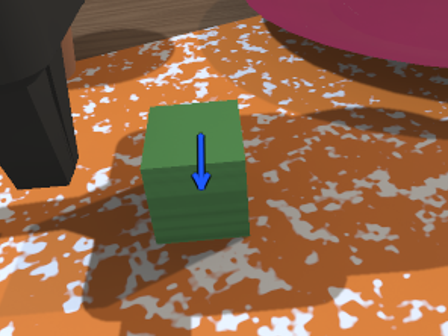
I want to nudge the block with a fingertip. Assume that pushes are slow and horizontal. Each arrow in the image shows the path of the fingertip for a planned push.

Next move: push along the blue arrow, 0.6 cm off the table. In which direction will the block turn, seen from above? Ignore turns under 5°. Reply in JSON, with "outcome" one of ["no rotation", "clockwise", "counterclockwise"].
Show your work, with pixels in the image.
The push goes from (200, 135) to (201, 187).
In the image, it goes mostly down.
The center of mass is at (198, 169). Projected to the push's height, it's at (201, 191).
The push's line passes through the center of mass.
Pushing down, through the center of mass, slides it with almost no turn.
Answer: {"outcome": "no rotation"}
